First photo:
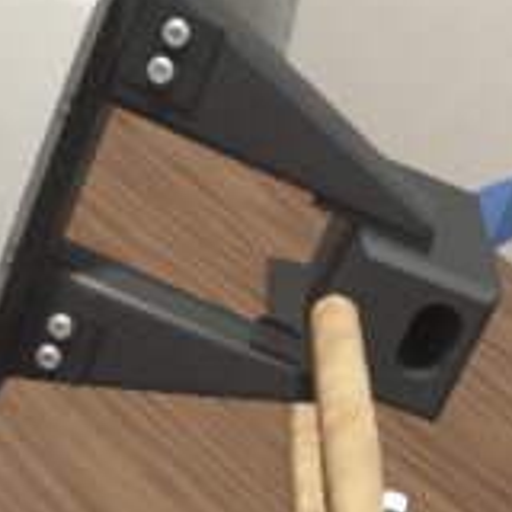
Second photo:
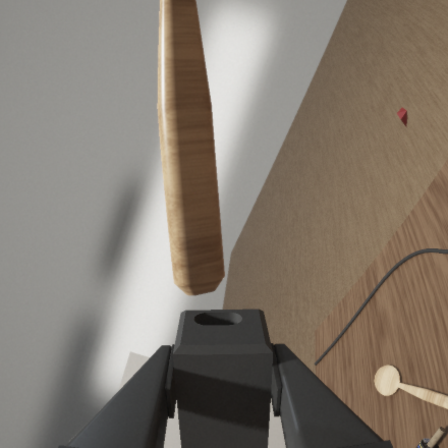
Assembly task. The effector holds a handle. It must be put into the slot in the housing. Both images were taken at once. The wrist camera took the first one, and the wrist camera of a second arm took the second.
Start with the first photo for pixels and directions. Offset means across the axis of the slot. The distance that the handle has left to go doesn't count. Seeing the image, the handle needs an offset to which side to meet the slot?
The right
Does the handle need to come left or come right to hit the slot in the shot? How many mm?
Right, 17.8 mm
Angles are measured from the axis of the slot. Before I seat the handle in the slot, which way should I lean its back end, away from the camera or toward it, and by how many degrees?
Away from the camera, by 2 degrees.
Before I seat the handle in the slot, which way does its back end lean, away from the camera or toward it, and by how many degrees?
Toward the camera, by 2 degrees.
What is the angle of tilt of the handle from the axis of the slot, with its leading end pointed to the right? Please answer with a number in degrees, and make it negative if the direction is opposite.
-4
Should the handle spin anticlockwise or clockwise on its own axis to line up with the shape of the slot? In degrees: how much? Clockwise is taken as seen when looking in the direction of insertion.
24° clockwise
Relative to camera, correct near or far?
Far
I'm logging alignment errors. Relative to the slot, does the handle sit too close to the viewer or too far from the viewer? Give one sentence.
It sits too close to the viewer.
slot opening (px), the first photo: x=428, y=342
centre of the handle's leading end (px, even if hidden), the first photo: x=333, y=328
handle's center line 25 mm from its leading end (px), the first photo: x=340, y=388
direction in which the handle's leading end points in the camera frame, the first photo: [-0.07, -0.18, 0.98]
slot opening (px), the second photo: x=218, y=318
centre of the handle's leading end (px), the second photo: x=200, y=291
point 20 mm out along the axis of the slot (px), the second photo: x=217, y=267
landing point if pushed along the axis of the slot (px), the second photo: x=203, y=350
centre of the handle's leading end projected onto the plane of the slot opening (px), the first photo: x=336, y=282
